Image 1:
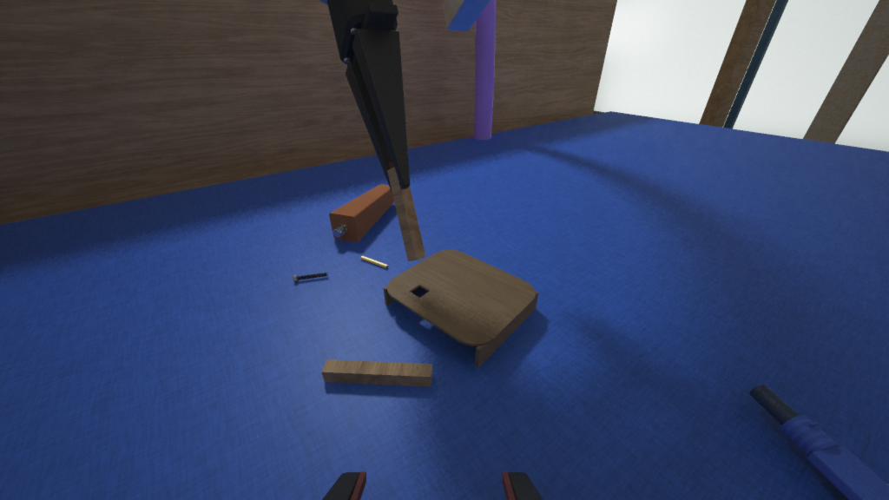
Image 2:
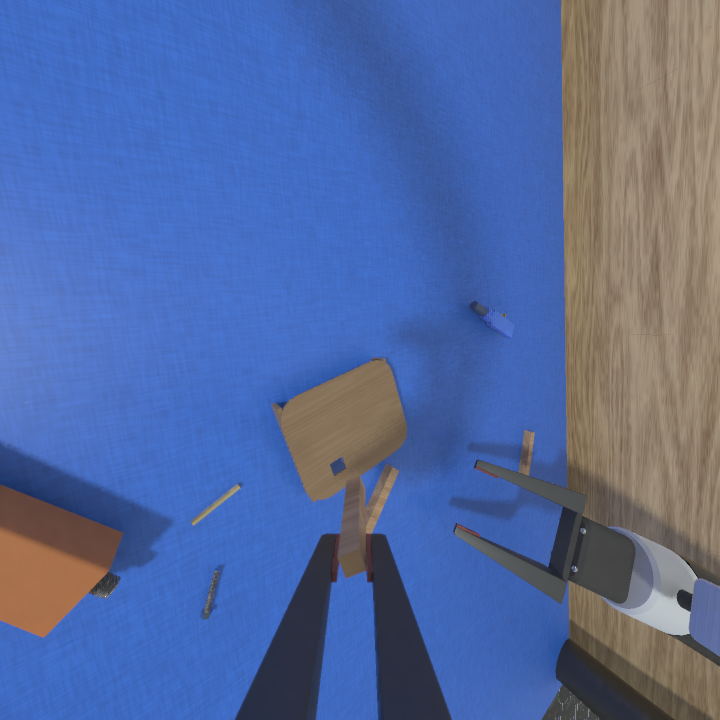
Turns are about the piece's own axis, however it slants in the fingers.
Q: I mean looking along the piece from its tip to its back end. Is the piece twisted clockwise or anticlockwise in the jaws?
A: clockwise

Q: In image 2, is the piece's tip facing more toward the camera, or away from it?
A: away

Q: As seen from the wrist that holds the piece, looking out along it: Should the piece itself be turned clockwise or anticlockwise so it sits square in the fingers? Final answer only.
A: clockwise

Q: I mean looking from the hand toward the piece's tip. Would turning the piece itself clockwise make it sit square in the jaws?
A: yes
